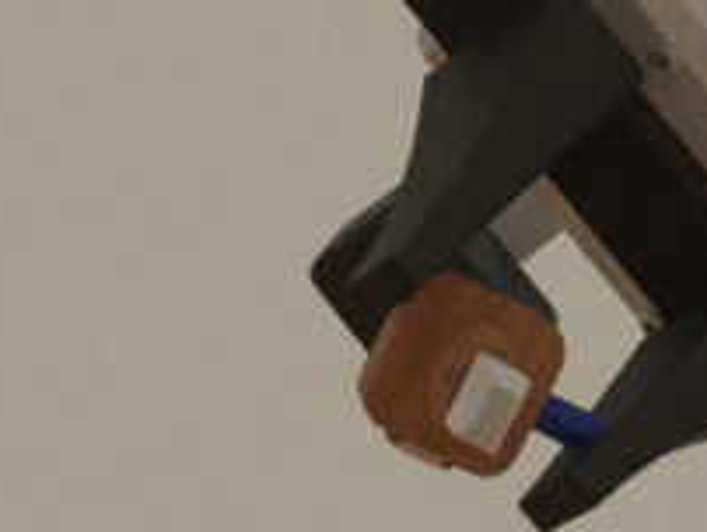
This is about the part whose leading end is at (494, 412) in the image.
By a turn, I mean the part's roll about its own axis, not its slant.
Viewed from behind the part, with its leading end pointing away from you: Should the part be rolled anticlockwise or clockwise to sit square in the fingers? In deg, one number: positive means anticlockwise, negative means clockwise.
+23
